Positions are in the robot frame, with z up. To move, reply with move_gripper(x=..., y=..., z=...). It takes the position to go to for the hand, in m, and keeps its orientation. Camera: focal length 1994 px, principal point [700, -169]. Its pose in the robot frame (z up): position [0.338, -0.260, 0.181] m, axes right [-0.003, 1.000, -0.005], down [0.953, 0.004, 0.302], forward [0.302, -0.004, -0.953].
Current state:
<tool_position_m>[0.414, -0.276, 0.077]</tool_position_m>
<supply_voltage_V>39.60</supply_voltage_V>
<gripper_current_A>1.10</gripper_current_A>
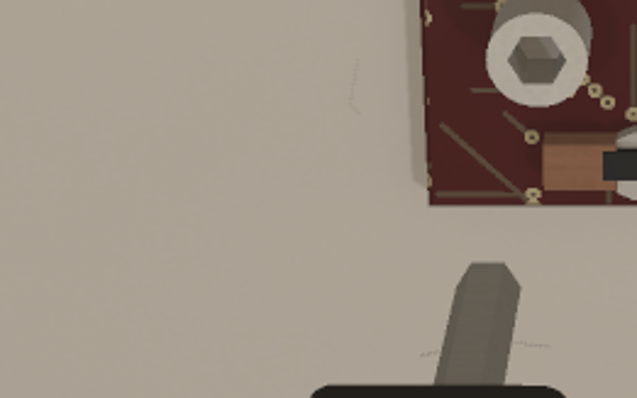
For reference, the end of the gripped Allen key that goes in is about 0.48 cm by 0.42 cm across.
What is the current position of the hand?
[0.414, -0.276, 0.077]

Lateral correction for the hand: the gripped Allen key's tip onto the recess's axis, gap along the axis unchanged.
move_gripper(x=0.414, y=-0.276, z=0.077)

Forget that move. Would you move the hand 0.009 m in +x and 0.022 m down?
move_gripper(x=0.423, y=-0.276, z=0.055)
